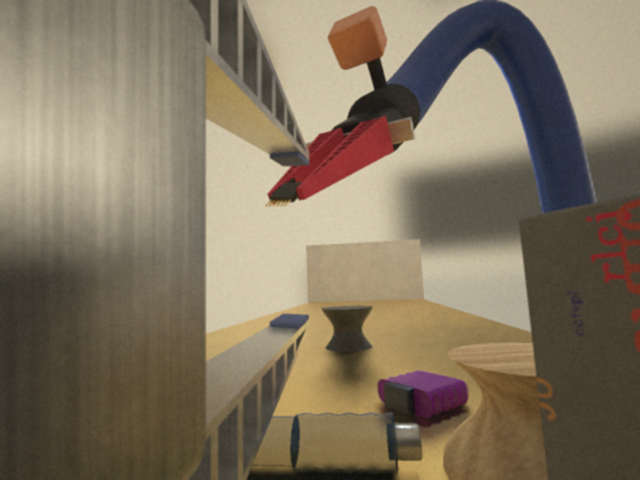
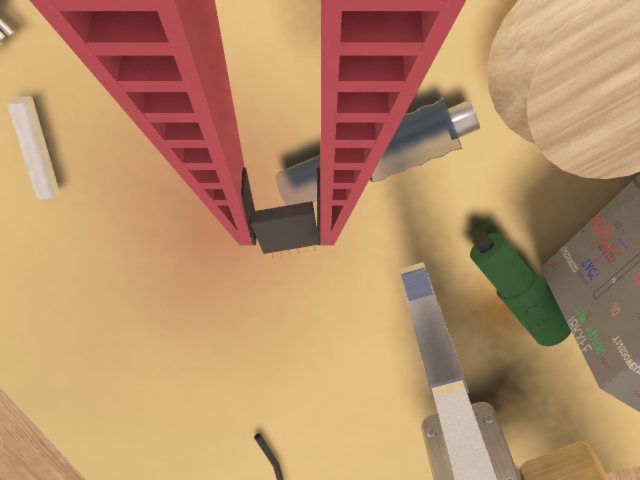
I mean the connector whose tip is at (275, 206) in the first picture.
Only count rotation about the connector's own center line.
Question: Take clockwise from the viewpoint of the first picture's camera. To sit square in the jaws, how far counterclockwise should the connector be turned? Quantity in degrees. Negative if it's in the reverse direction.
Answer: 9
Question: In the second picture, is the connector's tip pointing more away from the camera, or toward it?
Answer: away
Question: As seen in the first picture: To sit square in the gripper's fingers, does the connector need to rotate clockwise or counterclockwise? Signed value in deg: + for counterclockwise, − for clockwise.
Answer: 9
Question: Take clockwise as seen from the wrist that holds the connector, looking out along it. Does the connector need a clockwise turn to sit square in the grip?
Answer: yes
